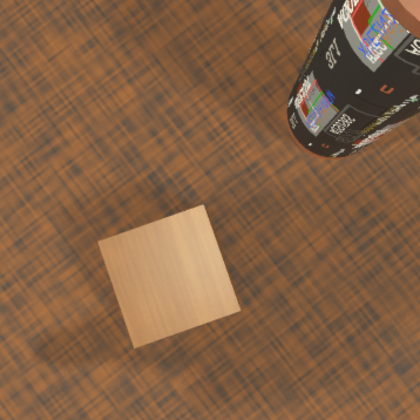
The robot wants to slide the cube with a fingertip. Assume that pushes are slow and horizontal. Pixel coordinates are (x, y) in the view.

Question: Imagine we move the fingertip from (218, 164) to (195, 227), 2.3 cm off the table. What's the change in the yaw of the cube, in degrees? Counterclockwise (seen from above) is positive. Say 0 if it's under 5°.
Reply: 0
